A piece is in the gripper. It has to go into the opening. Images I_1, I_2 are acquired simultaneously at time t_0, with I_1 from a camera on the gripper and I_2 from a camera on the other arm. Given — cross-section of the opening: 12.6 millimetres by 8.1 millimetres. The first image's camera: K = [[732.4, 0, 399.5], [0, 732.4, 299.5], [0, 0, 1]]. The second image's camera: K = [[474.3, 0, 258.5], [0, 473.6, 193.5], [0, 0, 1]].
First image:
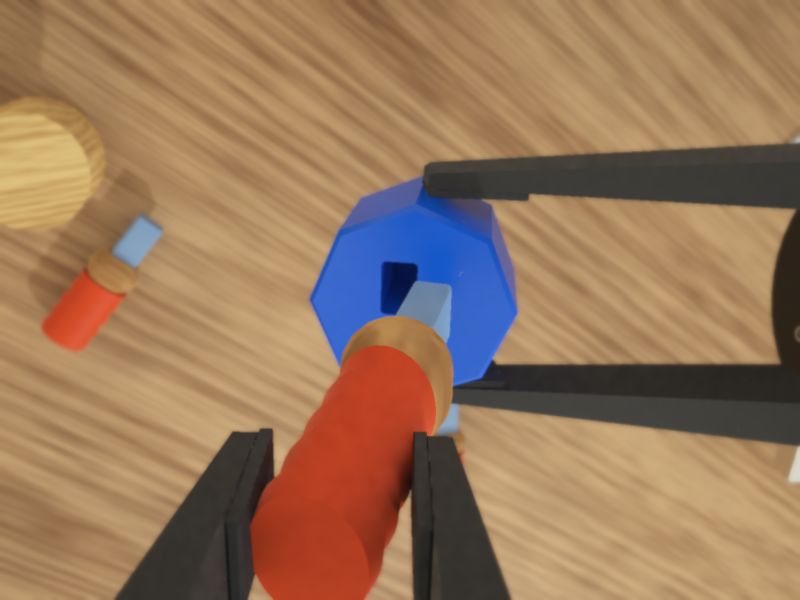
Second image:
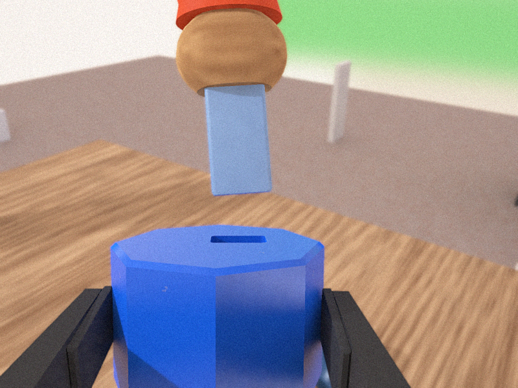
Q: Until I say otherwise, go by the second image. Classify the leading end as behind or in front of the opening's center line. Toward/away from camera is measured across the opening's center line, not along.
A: in front

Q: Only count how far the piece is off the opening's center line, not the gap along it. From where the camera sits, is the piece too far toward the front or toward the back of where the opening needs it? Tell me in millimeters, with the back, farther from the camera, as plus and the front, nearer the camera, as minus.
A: -8.3 mm

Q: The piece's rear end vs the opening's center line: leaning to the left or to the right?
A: left

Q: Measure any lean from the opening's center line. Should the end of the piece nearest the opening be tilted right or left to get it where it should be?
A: left

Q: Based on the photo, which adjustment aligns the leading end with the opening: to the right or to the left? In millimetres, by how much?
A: left, 0.8 mm

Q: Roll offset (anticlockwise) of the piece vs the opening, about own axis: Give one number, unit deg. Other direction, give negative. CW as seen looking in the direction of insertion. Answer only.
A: 0

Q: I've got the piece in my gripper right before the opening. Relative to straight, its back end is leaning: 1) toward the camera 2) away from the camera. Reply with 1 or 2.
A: 2

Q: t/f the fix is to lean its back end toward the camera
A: true
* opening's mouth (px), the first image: (398, 289)
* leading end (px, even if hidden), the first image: (432, 308)
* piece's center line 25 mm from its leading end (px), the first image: (402, 369)
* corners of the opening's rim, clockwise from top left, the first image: (381, 261), (418, 263), (416, 316), (380, 313)
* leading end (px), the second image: (242, 193)
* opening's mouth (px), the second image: (238, 239)
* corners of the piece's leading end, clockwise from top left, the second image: (213, 195), (271, 190), (268, 192), (214, 196)
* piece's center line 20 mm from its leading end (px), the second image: (235, 98)
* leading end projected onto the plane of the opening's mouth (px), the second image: (241, 246)
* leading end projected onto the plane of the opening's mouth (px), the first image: (436, 288)
